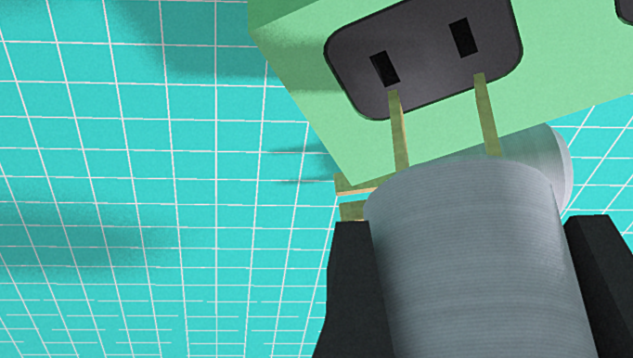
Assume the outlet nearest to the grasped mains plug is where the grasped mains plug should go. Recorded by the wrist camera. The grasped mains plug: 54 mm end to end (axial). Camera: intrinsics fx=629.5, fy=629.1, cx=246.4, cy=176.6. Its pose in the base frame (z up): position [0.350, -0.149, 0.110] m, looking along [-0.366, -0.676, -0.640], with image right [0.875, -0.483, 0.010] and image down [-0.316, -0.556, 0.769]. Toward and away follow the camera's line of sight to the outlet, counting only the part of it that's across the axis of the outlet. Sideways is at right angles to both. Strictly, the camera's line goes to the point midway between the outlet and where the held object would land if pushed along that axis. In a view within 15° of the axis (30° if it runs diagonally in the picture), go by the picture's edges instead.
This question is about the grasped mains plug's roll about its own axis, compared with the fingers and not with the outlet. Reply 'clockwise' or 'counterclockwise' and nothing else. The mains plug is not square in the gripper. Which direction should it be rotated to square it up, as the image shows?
clockwise
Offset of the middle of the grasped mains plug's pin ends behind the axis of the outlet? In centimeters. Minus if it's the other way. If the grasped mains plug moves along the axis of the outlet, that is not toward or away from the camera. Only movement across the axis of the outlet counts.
0.35
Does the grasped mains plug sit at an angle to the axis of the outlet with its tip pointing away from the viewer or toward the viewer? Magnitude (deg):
3.4° toward
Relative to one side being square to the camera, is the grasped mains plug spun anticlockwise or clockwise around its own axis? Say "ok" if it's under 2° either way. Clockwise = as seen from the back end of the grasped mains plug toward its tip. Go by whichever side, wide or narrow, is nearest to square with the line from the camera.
ok
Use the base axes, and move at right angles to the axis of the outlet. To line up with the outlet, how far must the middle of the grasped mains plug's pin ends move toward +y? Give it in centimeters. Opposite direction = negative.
0.35
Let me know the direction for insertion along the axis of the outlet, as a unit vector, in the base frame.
[0.00, 0.00, -1.00]
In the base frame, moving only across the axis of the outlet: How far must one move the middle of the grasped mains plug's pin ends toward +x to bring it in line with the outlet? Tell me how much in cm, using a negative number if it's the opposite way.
0.01
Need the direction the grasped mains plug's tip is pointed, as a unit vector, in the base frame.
[0.10, 0.05, -0.99]
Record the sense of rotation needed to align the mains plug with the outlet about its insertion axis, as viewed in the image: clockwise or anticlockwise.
anticlockwise
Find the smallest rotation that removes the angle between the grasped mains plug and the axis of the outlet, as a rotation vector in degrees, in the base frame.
[-3, 6, 0]
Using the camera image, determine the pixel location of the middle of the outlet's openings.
(423, 54)
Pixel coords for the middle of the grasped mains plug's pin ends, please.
(436, 93)
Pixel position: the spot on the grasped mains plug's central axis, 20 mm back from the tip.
(453, 201)
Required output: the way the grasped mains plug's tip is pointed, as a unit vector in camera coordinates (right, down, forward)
[0.05, -0.82, 0.57]
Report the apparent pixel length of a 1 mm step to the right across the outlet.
6.6
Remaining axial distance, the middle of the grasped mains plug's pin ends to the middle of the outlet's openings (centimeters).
0.58 cm
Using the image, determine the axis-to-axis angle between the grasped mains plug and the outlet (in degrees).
6.3
